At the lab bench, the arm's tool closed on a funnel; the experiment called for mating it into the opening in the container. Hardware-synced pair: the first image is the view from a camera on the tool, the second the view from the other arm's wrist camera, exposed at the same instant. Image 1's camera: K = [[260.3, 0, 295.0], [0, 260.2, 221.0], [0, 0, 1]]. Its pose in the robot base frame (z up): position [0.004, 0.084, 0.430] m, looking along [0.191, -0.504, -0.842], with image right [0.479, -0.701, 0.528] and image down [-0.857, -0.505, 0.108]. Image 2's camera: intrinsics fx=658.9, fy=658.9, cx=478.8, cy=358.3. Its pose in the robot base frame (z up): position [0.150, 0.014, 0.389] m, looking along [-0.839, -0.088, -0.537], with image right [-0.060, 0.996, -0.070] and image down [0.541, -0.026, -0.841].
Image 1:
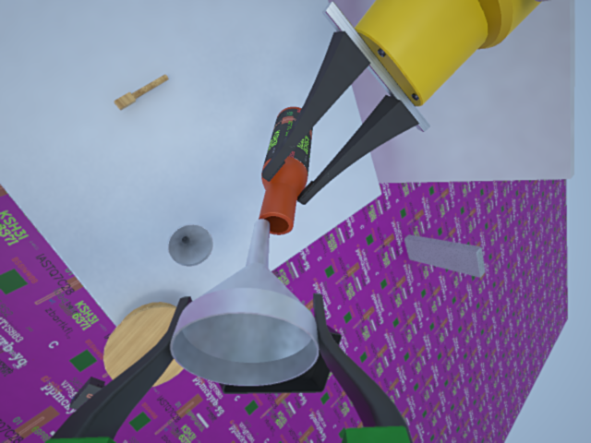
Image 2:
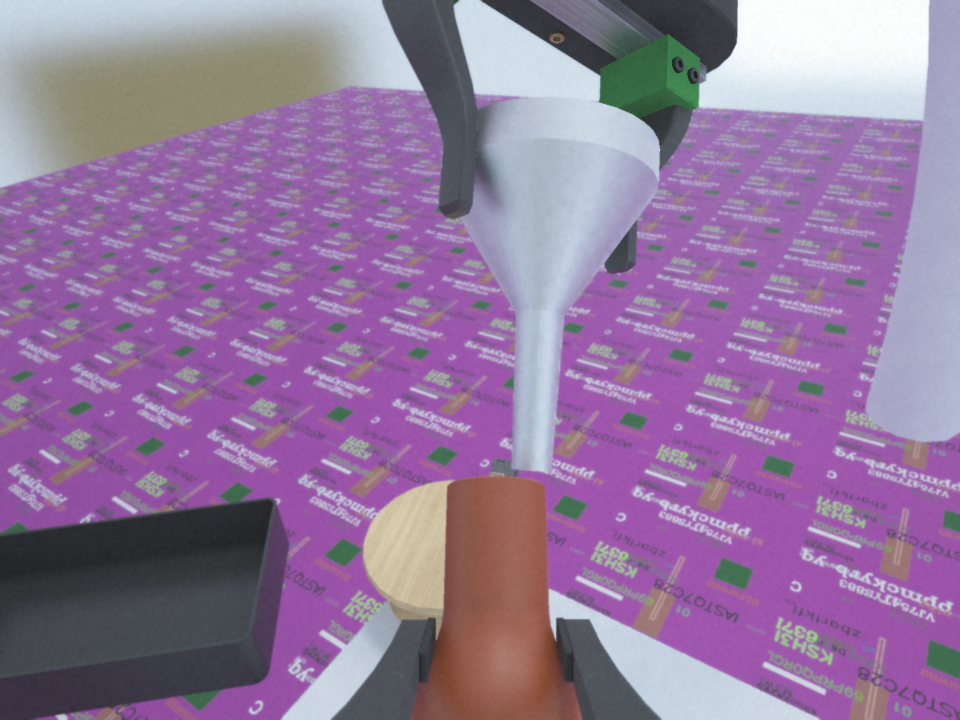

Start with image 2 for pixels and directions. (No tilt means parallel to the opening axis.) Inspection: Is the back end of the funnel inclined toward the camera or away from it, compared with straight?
The back end is inclined 15° toward the camera.
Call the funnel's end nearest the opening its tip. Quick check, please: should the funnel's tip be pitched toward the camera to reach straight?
Yes
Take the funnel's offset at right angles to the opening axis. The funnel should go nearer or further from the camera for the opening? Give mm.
Nearer, 2.3 mm.
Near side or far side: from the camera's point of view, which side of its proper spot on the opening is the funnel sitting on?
Far side
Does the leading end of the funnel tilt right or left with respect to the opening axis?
left
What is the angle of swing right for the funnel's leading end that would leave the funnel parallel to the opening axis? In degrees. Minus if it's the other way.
4
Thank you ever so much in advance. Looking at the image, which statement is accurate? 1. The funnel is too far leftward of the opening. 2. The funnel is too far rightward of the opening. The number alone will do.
2
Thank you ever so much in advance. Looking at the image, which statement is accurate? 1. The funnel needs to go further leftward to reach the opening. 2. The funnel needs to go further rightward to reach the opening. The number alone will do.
1
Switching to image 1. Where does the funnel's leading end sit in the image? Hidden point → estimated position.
[262, 225]
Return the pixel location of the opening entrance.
[275, 224]
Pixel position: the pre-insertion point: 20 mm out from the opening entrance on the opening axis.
[271, 249]
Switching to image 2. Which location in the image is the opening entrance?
[496, 486]
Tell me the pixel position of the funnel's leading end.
[531, 470]
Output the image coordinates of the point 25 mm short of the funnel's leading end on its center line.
[536, 372]
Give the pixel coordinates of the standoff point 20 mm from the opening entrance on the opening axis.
[496, 409]
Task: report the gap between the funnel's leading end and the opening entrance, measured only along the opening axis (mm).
4.7 mm
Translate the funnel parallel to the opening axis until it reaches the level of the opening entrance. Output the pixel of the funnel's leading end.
[531, 488]
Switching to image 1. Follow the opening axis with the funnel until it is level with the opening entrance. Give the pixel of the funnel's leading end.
[263, 219]
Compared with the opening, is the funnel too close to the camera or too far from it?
Too close
